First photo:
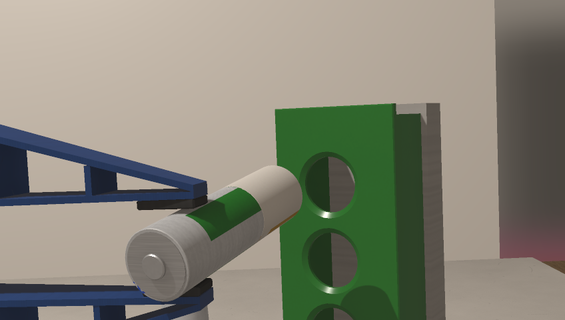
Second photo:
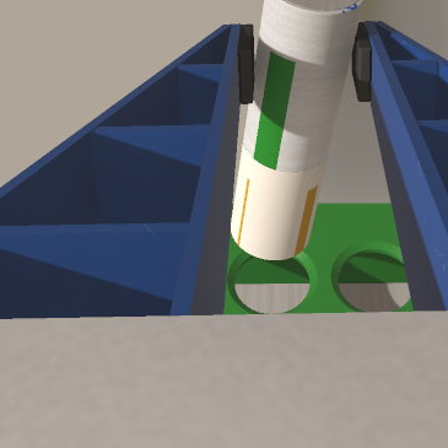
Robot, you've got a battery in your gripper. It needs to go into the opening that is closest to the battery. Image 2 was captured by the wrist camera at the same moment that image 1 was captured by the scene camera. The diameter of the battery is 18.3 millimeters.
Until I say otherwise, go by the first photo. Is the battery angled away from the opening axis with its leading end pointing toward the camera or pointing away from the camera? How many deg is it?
Away, 3°

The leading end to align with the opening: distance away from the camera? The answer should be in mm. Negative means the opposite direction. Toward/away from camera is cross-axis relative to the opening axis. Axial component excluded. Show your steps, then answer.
The first photo: leading end at x=276, y=193, opening at x=327, y=185
The second photo: leading end at x=270, y=230, opening at x=272, y=277
Let g be the gap along the axis, d the offset away from the first photo's camera, and s the offset downward in the first photo
s ≈ -0.7 mm
In the first photo it looks 16.3 mm out along the axis: 0.47 g + 0.88 d = 16.3
In the second photo it looks 10.5 mm out along the axis: 0.58 g - 0.8 d + 0.12 s = 10.5
Solving: g = 25.2 mm, d = 5.1 mm
So: -5.1
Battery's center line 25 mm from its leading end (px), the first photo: x=237, y=216
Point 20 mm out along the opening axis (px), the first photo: x=298, y=191
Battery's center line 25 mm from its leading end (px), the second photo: x=285, y=148
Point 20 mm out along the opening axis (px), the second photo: x=270, y=227
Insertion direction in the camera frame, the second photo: [0.02, 0.77, 0.64]
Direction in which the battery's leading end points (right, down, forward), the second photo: [-0.14, 0.81, 0.57]
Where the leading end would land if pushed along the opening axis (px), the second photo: x=272, y=295
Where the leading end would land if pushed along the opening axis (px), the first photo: x=314, y=185
